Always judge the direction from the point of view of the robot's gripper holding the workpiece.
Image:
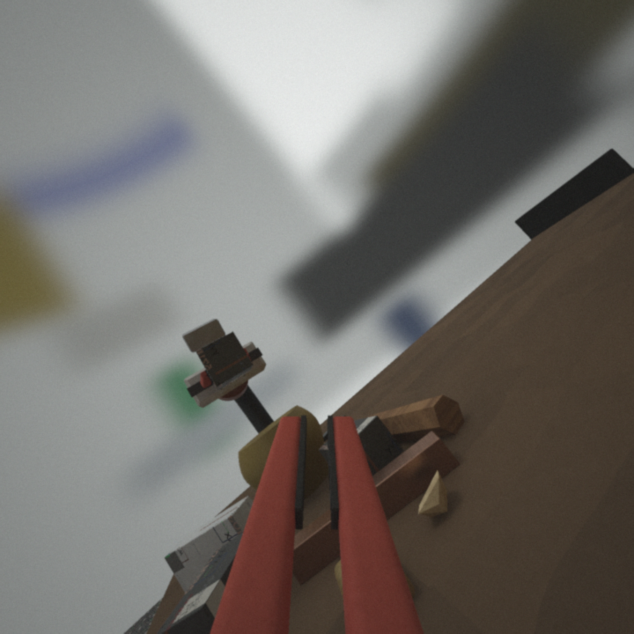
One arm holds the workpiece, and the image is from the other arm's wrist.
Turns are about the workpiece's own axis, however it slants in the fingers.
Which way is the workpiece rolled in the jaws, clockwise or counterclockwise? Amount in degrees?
0°
